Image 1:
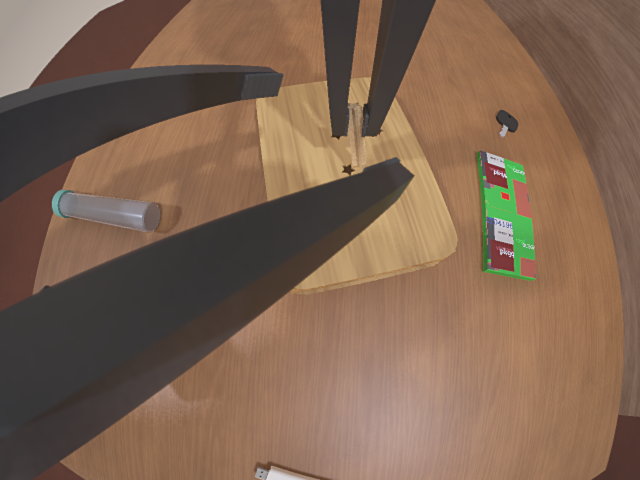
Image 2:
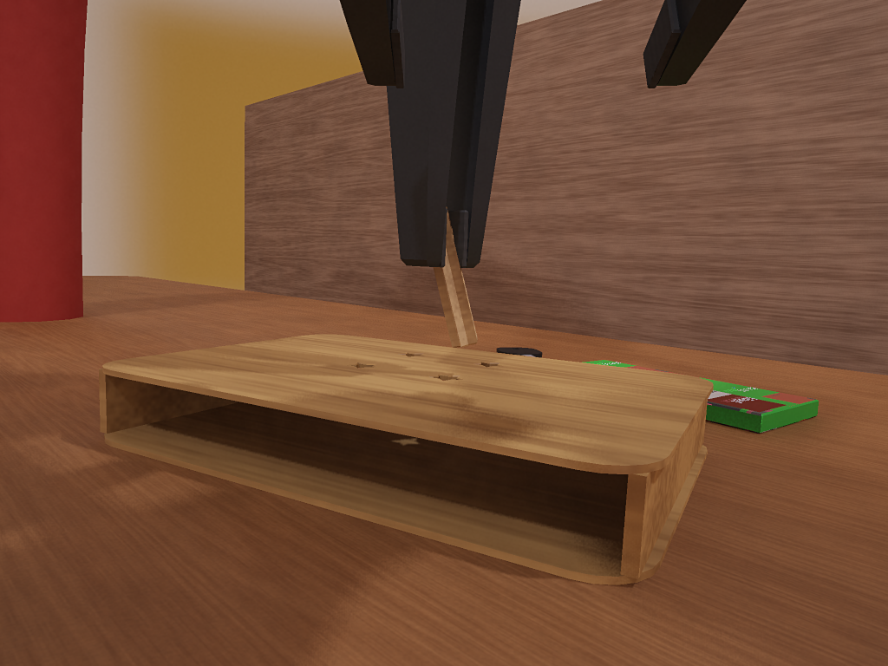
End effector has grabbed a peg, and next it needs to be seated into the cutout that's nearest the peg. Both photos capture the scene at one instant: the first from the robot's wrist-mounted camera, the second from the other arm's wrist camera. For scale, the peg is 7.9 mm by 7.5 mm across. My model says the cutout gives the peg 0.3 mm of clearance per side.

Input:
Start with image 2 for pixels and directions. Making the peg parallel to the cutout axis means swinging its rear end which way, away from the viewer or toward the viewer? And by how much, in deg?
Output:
toward, 1°
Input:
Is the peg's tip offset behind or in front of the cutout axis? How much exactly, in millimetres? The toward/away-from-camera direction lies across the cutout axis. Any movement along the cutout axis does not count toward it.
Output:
behind, 2.6 mm
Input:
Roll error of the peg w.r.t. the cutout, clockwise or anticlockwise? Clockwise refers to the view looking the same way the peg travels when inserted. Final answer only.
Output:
clockwise
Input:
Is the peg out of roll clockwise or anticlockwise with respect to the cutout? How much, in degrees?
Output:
clockwise, 12°
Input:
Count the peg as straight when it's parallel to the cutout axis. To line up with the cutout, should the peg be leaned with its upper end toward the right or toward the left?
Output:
Its upper end should be leaned toward the right.
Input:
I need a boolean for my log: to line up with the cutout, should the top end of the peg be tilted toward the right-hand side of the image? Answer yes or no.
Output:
yes
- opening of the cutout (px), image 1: [348, 169]
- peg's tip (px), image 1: [359, 164]
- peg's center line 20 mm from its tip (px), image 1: [356, 136]
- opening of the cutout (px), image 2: [446, 377]
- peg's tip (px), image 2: [466, 345]
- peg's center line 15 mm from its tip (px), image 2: [454, 293]
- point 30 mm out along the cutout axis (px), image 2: [451, 270]
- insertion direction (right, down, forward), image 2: [-0.04, 0.99, 0.12]
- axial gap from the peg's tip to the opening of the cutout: 9.0 mm
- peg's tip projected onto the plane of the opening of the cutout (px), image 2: [465, 376]
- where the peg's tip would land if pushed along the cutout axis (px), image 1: [357, 172]
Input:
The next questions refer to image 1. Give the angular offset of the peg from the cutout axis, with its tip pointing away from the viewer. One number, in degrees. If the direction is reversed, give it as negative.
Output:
-11
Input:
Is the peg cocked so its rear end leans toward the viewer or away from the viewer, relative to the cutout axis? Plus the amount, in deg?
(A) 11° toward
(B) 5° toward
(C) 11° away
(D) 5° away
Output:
C
